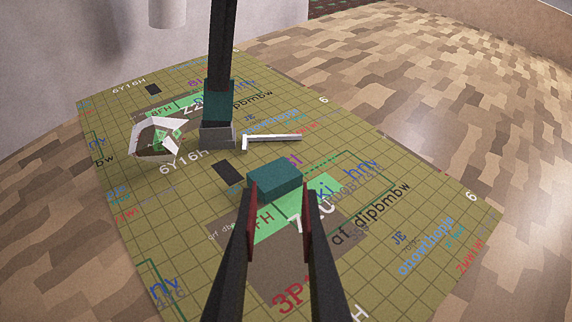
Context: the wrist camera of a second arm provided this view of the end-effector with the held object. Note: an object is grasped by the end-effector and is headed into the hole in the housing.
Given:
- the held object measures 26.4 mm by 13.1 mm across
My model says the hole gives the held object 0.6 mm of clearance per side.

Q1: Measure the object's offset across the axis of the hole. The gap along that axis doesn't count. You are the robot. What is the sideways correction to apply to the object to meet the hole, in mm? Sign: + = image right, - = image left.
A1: -2 mm
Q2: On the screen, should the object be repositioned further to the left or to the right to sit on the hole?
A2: It should be repositioned further to the left.
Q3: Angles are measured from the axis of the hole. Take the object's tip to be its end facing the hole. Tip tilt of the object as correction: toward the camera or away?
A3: As correction, the tip should be tilted 20° away from the camera.
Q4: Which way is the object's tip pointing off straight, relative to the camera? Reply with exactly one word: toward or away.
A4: toward
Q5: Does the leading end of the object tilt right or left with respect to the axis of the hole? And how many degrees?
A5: 9° left
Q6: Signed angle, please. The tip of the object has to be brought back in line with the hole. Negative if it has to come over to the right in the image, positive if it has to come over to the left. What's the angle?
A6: -9°
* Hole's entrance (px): x=215, y=122
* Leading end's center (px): x=217, y=119
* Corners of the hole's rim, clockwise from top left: x=201, y=119, x=230, y=117, x=230, y=126, x=199, y=128
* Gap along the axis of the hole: 4 mm
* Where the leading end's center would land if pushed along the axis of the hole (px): x=218, y=122
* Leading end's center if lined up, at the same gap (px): x=215, y=119
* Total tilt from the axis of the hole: 22°
